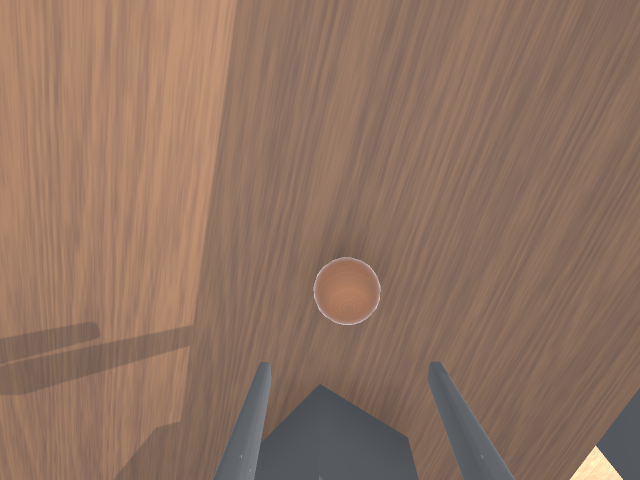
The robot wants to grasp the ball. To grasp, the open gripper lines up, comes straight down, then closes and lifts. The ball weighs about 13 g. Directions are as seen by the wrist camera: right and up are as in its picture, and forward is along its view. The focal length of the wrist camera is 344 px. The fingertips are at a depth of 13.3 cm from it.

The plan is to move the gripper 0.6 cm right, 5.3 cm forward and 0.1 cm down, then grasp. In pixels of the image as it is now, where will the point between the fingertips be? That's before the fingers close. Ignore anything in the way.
[352, 336]

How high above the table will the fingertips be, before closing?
2.0 cm

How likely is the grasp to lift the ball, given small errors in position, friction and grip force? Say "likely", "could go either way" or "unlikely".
unlikely

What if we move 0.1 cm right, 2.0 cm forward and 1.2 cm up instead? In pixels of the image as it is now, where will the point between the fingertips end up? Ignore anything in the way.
[348, 328]
